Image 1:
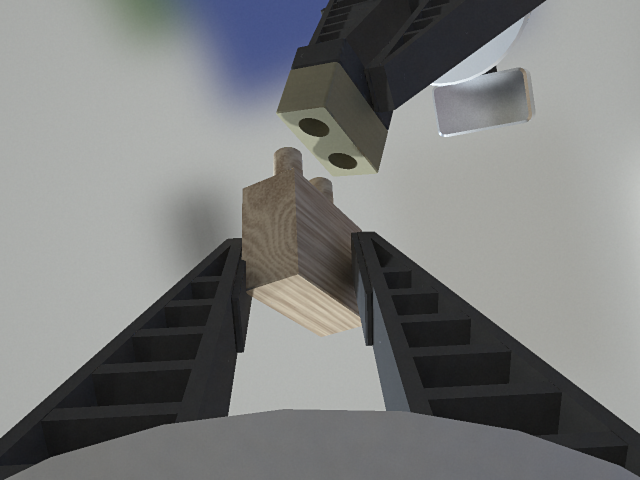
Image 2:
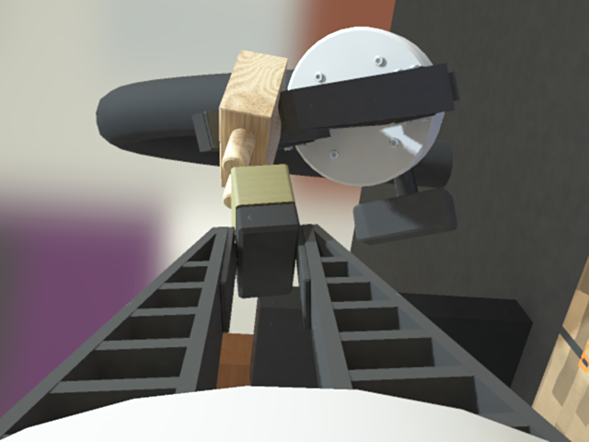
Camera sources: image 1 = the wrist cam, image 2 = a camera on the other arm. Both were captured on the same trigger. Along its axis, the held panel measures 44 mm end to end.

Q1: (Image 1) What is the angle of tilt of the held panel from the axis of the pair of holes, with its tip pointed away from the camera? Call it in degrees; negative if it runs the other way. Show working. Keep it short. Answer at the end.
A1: If it were straight, the held panel would be seen about 62° from end-on
It's seen about 53° from end-on
Its back end leans 62 - 53 = 9° toward the camera, so its tip points away from the camera
Answer: +9

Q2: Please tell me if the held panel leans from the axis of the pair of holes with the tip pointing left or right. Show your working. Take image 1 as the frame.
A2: Tip at (303, 169)
30 mm back along its center line: (308, 260)
If it were straight, that would be at (275, 263)
The difference has a component of 30.5 px right
At about 3.73 px/mm, that's 30.5 / 3.73 = 8.2 mm
Its back end leans asin(8.2 / 30) = 16° that way, so its tip points left
Answer: Left

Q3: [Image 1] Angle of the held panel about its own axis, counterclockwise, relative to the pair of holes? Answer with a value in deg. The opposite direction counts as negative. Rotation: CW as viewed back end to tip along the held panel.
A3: +1

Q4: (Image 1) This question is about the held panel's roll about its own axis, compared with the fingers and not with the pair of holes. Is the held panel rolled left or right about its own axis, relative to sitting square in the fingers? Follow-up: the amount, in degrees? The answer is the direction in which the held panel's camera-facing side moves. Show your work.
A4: Across its tip, its midline runs from (292, 174) to (315, 165)
Square in the fingers, that would run from (290, 170) to (317, 168)
So it's rolled about 30° left
Answer: Left, 30°

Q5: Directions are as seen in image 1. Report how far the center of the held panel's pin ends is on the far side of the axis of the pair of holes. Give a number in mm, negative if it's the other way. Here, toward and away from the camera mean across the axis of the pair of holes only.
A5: +4.7

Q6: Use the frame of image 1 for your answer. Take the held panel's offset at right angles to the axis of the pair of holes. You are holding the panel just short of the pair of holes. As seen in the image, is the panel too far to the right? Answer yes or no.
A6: No

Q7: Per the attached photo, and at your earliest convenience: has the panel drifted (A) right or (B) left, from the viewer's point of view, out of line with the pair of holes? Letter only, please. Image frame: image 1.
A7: B
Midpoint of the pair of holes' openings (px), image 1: (328, 145)
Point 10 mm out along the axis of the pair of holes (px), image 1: (320, 174)
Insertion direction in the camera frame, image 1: [0.25, -0.89, 0.38]
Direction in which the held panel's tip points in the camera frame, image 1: [-0.05, -0.86, 0.50]
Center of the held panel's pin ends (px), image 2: (233, 186)
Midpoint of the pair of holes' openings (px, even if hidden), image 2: (258, 203)
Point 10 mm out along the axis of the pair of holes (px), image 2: (254, 180)
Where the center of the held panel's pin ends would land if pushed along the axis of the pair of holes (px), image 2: (235, 203)
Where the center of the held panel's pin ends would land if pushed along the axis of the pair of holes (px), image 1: (310, 148)
